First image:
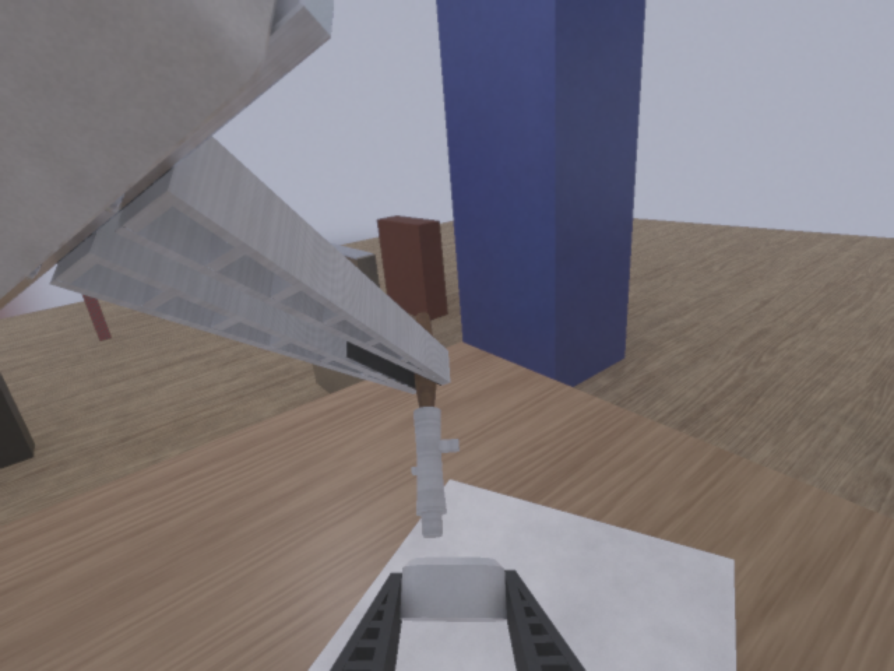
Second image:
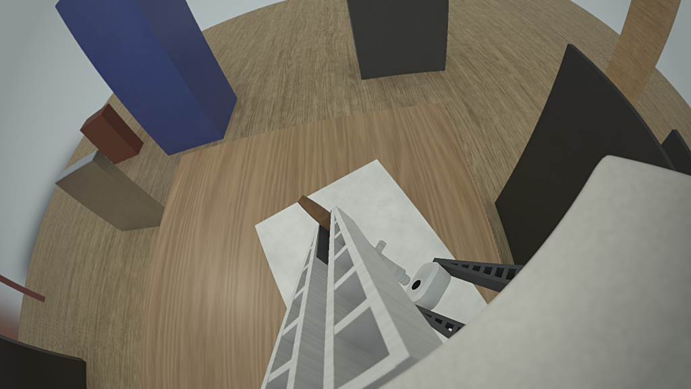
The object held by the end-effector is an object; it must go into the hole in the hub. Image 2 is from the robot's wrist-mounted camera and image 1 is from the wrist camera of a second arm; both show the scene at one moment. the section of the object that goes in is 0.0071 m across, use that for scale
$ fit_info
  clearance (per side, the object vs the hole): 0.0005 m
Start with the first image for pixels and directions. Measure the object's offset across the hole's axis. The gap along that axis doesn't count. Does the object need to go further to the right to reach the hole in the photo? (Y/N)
Y

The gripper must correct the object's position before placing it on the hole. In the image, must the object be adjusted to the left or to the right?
To the right

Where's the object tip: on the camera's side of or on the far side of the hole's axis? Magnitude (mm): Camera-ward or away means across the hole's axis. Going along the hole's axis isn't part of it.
far side, 0.1 mm

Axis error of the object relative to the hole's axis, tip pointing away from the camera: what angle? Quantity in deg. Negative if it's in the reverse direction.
+3

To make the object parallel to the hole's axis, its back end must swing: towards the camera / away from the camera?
away

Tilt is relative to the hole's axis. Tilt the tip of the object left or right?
Left

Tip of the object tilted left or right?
Right
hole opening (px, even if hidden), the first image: (439, 561)
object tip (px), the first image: (432, 536)
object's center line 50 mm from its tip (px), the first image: (426, 395)
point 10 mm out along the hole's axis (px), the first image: (439, 528)
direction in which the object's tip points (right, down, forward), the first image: [0.06, 0.86, -0.51]
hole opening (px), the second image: (416, 284)
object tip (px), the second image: (407, 281)
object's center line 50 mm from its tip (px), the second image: (349, 237)
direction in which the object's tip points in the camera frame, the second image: [0.75, 0.63, 0.19]
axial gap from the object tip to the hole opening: 7.4 mm
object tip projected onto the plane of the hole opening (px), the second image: (414, 287)
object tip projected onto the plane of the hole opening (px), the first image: (432, 561)
